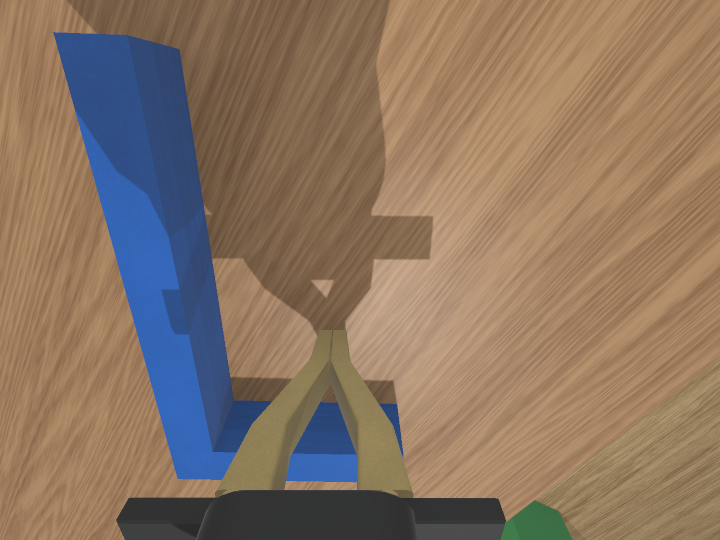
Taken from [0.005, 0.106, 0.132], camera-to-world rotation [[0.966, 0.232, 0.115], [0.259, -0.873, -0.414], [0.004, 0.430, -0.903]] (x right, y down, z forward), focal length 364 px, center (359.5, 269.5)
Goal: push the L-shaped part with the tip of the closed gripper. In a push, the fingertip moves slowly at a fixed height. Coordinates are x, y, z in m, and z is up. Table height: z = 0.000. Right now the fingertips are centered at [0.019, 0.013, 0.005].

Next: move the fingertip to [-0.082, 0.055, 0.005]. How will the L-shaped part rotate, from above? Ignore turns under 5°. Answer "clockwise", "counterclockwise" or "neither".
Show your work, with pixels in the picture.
The push goes from [333, 342] to [75, 183].
In the picture, it goes mostly left.
The center of mass is at [228, 351]. Projected to the push's height, it's at [235, 338].
The push's line passes above the center of mass.
Pushing left, above the center of mass, turns it counterclockwise.
Answer: counterclockwise

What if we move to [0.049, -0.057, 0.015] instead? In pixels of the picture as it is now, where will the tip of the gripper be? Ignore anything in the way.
[359, 480]

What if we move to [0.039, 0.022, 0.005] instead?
[384, 333]

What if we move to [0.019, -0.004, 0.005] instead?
[324, 371]

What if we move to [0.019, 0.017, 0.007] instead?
[335, 336]
